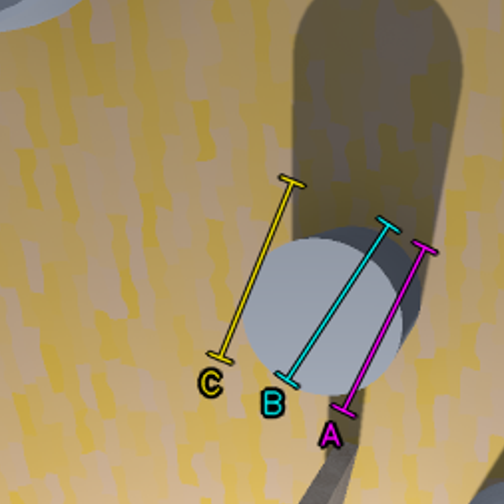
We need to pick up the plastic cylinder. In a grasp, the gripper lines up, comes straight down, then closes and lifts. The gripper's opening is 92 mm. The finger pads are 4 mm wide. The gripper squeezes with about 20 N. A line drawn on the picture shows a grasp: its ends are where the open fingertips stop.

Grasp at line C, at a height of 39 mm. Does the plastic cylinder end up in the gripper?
No.
